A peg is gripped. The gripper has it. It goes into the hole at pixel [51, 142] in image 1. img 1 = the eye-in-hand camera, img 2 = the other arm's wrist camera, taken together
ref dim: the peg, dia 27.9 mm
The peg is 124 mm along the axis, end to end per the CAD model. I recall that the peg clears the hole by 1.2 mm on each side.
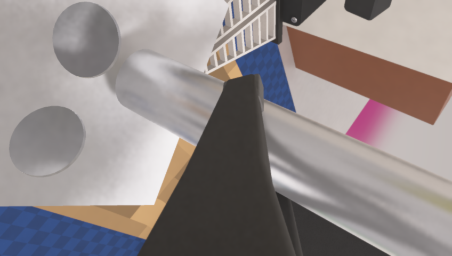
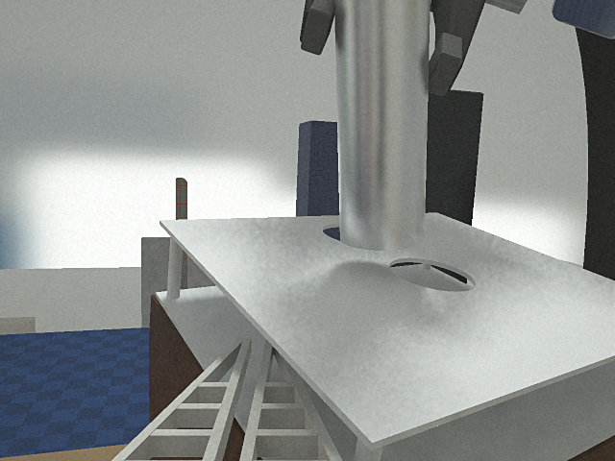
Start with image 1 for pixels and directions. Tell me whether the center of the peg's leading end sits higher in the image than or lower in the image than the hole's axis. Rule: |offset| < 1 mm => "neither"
higher
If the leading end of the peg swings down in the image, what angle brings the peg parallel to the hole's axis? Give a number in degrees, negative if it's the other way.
5
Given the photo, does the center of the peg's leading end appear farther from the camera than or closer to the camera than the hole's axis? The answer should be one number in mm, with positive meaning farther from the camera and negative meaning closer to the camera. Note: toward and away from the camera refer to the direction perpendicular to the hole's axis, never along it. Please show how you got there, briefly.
Image 1: leading end at [140, 79], hole at [51, 142]
Image 2: leading end at [381, 237], hole at [357, 234]
Let g be the gap along the axis, d the offset away from image 1's camera, and s the offset downward in image 1
s ≈ -39.2 mm
In image 1 it looks 12.9 mm out along the axis: 0.56 g + 0.81 d + 0.2 s = 12.9
In image 2 it looks 0.3 mm out along the axis: 0.96 g - 0.16 d + 0.23 s = 0.3
Solving: g = 12.5 mm, d = 16.9 mm
Answer: 16.9
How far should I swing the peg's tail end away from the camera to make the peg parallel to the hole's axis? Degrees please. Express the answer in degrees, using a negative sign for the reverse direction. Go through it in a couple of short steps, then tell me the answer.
If it were straight, the peg would be seen about 42° from end-on
It's seen about 50° from end-on
Its tail end leans 50 - 42 = 8° farther from the camera, so its leading end points closer to the camera
Answer: -8
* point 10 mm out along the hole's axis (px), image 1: [64, 150]
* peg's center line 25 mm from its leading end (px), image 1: [184, 101]
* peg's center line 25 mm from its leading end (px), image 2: [381, 163]
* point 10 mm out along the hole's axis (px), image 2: [361, 211]
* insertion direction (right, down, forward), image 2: [-0.14, 0.95, 0.28]
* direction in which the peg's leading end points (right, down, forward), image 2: [0.04, 0.96, 0.27]
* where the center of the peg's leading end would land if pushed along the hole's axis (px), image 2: [375, 271]
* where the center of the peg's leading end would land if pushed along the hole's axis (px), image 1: [123, 74]
